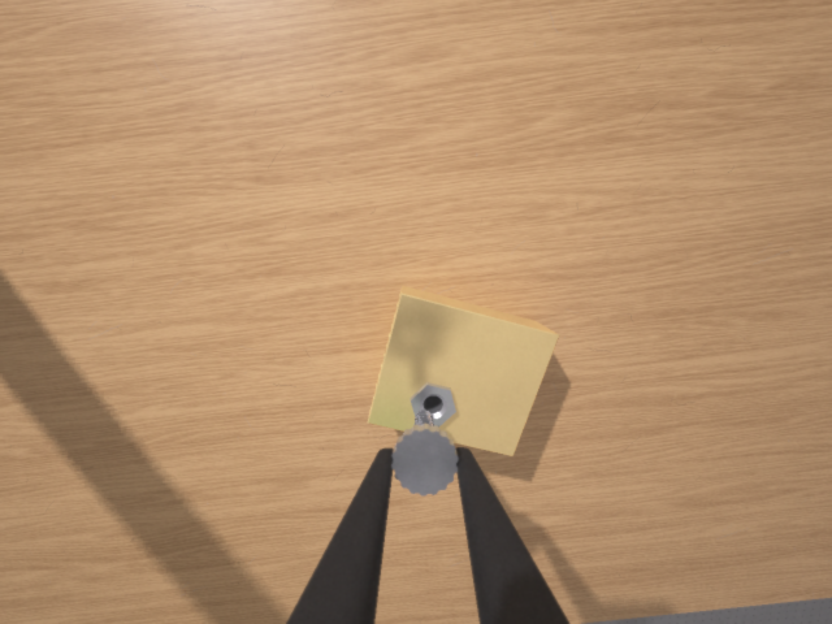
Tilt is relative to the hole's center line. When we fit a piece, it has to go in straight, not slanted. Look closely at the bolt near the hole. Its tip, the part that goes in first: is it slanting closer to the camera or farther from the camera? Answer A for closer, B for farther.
B
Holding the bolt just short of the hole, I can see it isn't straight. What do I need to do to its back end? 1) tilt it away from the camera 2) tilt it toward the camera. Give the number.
1
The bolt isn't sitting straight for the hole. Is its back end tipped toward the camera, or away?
Toward
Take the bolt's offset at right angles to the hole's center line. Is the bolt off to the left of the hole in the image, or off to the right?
It's off to the left.
